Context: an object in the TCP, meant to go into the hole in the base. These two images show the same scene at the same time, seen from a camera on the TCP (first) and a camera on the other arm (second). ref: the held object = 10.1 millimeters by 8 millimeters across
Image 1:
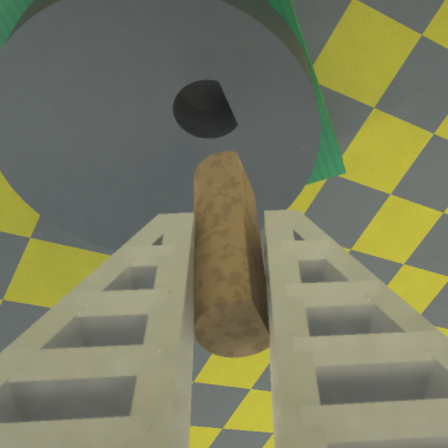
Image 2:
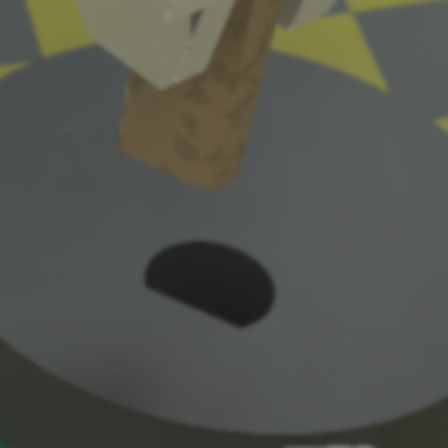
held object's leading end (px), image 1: (227, 178)
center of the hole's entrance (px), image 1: (208, 110)
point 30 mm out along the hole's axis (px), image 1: (204, 239)
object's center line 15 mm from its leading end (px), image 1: (232, 245)
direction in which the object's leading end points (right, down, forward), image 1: [-0.13, -0.58, 0.80]
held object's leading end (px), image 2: (179, 151)
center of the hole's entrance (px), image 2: (209, 284)
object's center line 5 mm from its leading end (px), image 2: (189, 104)
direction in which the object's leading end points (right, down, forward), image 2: [-0.10, 0.66, 0.74]
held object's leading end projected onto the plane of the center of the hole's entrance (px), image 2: (155, 274)
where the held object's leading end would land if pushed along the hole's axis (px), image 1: (227, 128)
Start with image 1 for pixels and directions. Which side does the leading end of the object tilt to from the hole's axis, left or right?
left
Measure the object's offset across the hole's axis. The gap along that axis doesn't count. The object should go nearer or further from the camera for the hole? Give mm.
Nearer, 3.6 mm.
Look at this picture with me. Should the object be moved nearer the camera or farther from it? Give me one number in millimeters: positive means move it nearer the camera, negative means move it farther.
+3.6 mm
